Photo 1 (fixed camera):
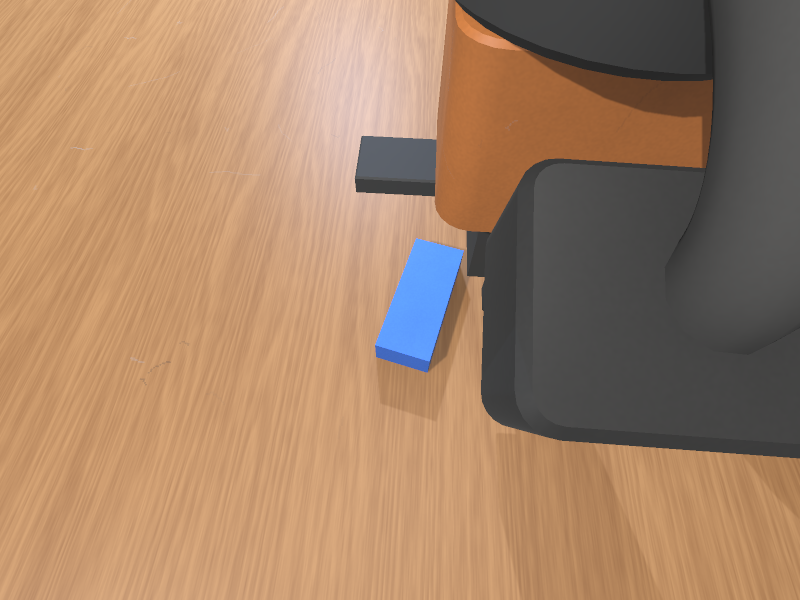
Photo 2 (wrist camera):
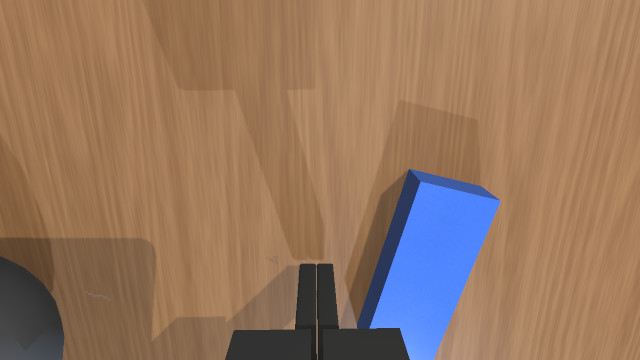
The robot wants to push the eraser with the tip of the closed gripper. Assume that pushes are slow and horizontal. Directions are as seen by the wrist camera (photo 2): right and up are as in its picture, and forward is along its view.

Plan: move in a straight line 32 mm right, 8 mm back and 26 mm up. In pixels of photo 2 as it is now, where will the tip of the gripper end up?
(434, 191)

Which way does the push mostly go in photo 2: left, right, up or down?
right

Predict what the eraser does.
It slides, and turns clockwise by about 20° (seen from above).

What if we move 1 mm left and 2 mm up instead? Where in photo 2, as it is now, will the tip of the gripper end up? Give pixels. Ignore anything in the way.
(311, 271)
